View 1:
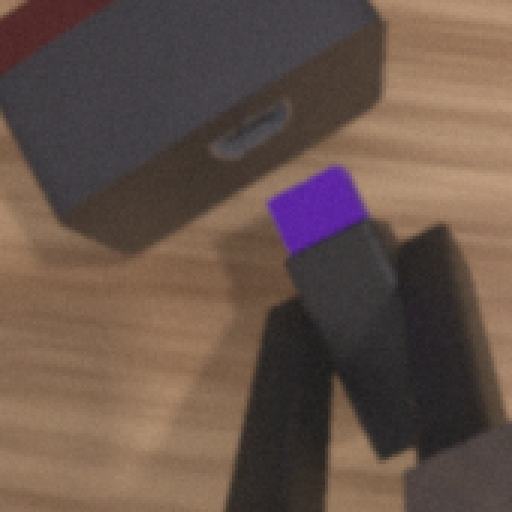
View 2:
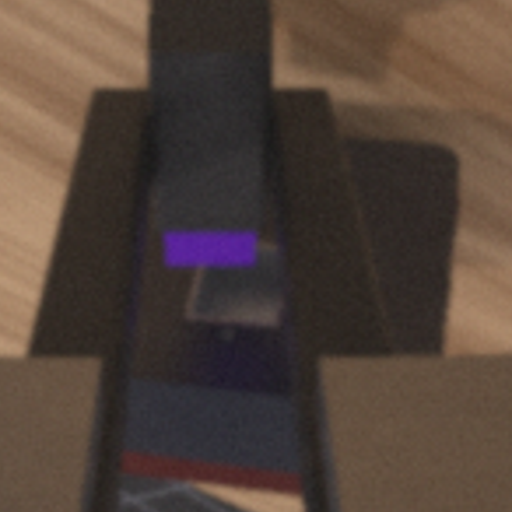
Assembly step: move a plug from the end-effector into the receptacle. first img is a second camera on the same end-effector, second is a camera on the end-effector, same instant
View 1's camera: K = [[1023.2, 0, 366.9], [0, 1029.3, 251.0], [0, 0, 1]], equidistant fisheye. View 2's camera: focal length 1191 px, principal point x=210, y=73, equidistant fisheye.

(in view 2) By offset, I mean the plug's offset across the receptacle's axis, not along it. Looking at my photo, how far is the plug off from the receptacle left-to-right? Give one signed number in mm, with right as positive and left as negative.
-3.1 mm

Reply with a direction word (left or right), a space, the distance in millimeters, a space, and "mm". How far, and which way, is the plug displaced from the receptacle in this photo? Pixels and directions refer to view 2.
left 3.1 mm

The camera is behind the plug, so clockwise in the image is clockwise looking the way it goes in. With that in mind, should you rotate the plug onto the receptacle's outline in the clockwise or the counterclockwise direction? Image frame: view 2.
Rotate it in the clockwise direction.

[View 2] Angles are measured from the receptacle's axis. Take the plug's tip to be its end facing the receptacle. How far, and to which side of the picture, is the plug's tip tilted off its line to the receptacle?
6° to the left

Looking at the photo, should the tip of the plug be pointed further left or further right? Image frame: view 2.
It should be pointed further right.

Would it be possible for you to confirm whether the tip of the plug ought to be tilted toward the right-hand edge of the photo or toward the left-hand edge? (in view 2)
It ought to be tilted toward the right-hand edge.

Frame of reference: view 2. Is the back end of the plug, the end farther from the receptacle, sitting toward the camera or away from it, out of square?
Toward the camera

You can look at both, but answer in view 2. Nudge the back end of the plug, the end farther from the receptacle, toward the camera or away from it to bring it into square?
Away from it

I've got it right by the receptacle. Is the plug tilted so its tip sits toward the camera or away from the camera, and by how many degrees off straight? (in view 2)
Tip away from the camera, 2°

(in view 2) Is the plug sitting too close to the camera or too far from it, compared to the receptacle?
Too far

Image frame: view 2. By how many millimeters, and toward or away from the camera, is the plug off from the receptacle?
1.2 mm away from the camera.
